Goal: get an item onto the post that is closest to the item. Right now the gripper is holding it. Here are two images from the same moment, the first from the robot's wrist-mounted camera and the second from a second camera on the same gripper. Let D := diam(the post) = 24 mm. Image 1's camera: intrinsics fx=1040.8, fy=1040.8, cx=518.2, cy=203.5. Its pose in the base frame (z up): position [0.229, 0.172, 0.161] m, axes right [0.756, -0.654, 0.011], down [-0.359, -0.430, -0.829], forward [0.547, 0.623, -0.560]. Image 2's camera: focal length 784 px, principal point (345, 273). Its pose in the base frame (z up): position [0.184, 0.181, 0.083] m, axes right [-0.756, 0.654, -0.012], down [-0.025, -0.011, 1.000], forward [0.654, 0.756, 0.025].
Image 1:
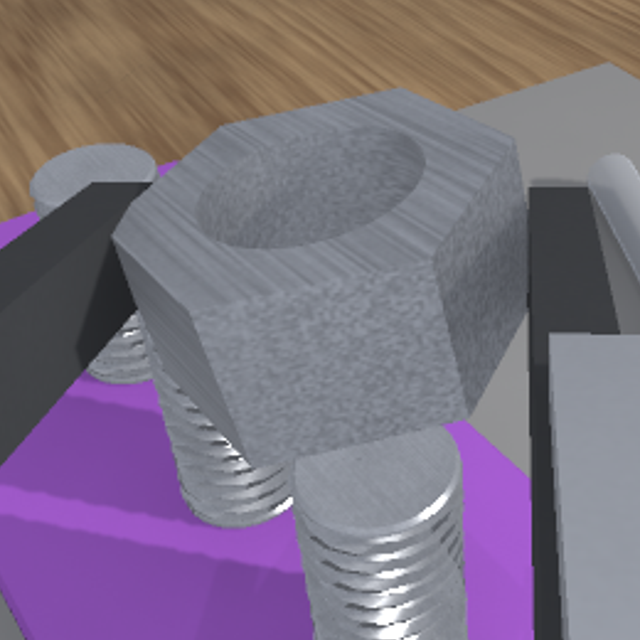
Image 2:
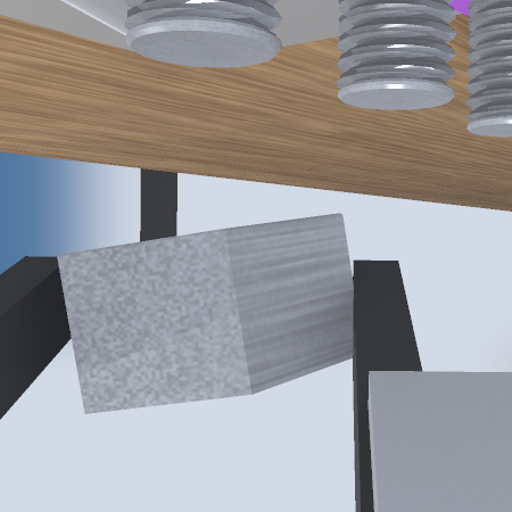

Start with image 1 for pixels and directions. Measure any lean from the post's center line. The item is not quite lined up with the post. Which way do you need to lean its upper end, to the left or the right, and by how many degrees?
To the right, 9°

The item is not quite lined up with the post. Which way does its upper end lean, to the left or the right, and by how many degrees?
To the left, 9°

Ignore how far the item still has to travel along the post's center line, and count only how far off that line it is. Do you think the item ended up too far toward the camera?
Yes

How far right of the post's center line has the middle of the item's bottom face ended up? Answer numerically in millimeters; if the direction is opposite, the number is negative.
-0.8

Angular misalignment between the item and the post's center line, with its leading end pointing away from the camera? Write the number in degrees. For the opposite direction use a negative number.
-4

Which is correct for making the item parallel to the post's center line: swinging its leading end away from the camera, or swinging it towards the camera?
away
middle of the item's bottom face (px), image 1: (356, 330)
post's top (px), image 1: (375, 462)
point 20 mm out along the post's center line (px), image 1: (365, 352)
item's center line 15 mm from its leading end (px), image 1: (324, 224)
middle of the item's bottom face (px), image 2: (195, 235)
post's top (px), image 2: (204, 50)
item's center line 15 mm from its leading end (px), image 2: (211, 336)
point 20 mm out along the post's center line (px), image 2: (203, 182)
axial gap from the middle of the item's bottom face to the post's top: 28.3 mm
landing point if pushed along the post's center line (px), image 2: (196, 41)
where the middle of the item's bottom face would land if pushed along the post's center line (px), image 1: (372, 494)
